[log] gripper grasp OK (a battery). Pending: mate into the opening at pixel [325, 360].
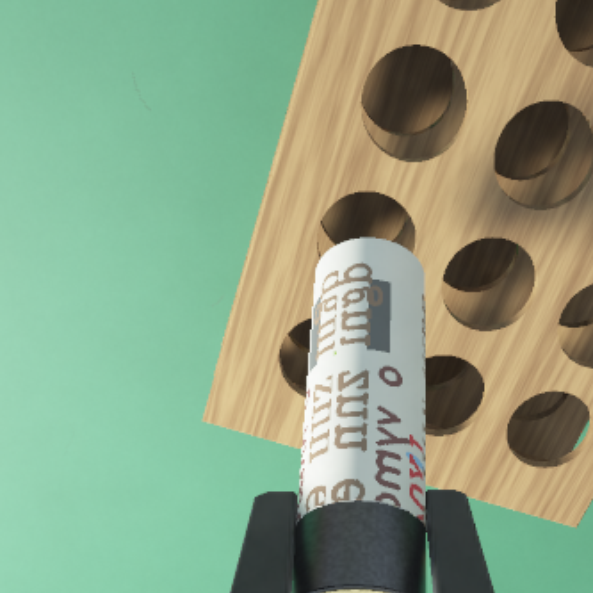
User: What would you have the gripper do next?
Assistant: Swing the battery's rear end 3 degrees to the right and 26 degrees nearer to the camera, pivoting on its tip. Shift the battery 10 mm to the left and 28 mm further from the camera. Then slide it straight in.
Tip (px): (370, 277)
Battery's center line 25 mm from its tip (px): (366, 381)
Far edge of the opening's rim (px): (327, 402)
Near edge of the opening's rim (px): (323, 316)
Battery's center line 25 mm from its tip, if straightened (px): (375, 328)
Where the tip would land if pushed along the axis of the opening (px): (366, 239)
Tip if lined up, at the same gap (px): (324, 409)
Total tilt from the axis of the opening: 27 degrees
